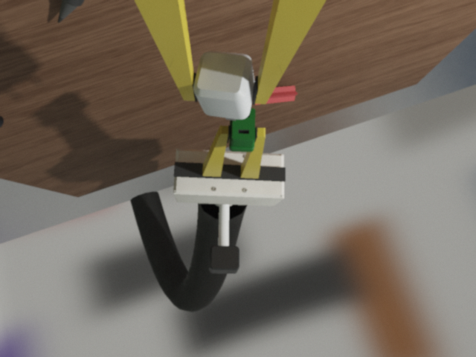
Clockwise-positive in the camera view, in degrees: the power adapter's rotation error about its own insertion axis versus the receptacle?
10°
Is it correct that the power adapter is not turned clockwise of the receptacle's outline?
No
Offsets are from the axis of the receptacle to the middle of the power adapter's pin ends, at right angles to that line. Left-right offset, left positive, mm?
8.4 mm
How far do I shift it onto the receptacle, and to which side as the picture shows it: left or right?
8.4 mm to the right
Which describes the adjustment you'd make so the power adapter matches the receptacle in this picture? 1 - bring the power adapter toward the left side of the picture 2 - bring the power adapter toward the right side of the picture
2
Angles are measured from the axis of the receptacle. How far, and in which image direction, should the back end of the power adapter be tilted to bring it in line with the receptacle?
10° to the right
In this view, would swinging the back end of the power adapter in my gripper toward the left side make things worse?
Yes
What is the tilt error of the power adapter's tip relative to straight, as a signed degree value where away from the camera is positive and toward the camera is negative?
+2°
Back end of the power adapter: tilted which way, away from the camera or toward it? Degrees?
Toward the camera, 2°
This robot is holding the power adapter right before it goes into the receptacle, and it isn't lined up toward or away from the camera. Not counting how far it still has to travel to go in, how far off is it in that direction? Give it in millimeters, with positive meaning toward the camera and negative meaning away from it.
+2.6 mm
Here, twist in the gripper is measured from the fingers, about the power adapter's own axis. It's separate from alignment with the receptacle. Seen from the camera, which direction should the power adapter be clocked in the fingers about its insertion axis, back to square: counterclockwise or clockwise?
counterclockwise
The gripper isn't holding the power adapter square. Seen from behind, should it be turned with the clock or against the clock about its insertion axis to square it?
It should be turned against the clock.
